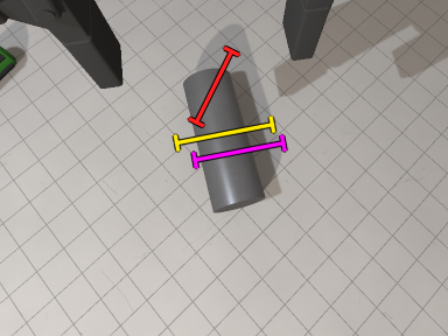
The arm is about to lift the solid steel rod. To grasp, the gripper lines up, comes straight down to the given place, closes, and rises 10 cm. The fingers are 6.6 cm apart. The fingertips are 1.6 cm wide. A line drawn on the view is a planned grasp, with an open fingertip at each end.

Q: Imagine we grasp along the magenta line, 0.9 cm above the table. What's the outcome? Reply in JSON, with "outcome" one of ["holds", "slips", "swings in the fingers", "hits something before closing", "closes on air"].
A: {"outcome": "holds"}
